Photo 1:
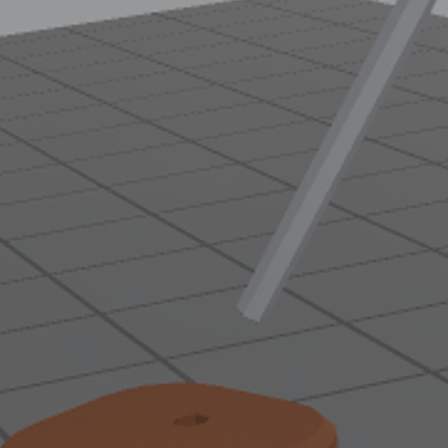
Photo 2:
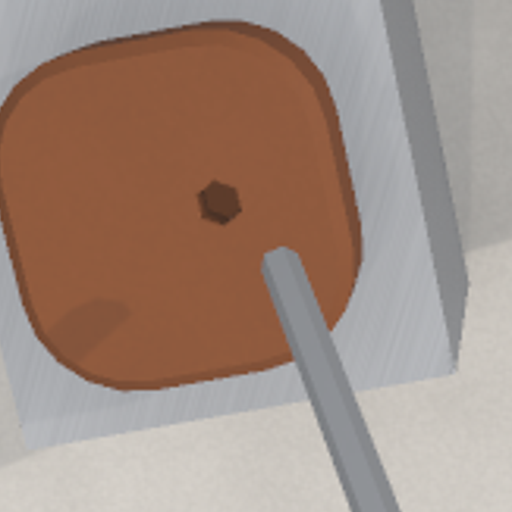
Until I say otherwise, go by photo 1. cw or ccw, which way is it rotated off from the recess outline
cw
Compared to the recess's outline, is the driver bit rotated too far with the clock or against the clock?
with
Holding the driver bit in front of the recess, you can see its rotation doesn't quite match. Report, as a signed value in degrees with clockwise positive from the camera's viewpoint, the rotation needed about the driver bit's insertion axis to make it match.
-19 degrees
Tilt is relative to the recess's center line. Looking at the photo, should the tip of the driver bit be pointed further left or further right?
It should be pointed further right.
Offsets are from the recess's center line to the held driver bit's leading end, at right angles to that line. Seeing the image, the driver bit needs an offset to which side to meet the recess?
The left
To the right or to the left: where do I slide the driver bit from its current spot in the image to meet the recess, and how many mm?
To the left, 7 mm
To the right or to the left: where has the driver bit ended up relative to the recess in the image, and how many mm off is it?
To the right, 7 mm
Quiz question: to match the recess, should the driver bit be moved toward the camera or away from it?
Toward it
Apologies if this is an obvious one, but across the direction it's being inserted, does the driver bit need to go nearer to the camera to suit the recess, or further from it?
nearer
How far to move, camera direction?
1 mm toward the camera.
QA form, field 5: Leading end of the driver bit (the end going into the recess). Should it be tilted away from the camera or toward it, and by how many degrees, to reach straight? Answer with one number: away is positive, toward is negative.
-11°
